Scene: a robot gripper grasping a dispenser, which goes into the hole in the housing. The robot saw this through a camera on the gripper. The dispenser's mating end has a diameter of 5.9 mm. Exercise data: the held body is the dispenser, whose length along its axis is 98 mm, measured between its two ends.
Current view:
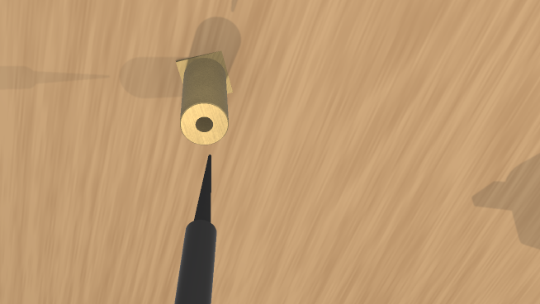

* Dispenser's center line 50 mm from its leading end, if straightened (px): [210, 244]
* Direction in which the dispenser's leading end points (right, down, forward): [0.06, -0.53, 0.84]
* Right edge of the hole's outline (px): [213, 124]
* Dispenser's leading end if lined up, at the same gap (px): [203, 158]
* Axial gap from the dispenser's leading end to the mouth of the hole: 26 mm
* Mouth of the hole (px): [204, 124]

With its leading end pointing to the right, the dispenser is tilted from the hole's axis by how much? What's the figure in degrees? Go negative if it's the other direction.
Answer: 3.7

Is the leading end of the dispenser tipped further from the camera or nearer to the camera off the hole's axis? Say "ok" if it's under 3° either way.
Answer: ok

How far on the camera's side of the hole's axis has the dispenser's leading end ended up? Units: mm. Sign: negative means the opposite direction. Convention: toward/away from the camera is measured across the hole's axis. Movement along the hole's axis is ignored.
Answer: 1
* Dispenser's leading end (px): [209, 155]
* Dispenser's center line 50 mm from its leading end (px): [199, 244]
